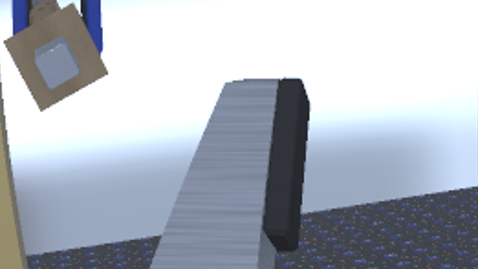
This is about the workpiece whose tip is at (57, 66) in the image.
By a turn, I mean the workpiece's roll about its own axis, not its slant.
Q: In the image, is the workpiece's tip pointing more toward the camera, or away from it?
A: toward

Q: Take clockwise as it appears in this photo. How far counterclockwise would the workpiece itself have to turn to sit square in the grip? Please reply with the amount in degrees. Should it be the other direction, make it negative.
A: -24

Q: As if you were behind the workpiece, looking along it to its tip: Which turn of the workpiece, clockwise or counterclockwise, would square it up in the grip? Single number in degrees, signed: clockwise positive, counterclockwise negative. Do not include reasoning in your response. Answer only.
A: -24

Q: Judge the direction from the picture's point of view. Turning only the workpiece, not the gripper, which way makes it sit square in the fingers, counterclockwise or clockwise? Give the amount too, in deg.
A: clockwise, 24 degrees

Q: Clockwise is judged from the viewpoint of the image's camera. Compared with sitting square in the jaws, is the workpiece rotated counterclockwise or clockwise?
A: counterclockwise
